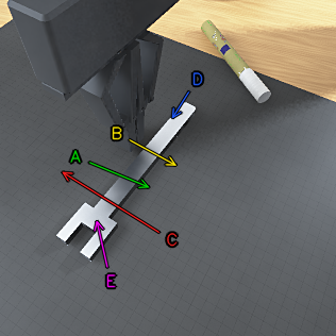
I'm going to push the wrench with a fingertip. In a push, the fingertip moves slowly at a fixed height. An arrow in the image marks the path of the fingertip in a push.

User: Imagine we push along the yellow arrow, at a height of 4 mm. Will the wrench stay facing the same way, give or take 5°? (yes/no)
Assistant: no
